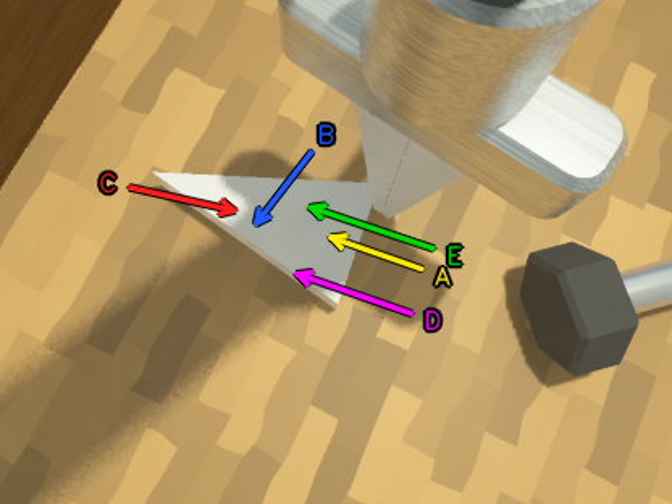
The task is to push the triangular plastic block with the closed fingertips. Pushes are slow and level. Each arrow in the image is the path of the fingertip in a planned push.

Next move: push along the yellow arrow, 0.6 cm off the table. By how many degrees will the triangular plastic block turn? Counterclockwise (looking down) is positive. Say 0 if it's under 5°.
0
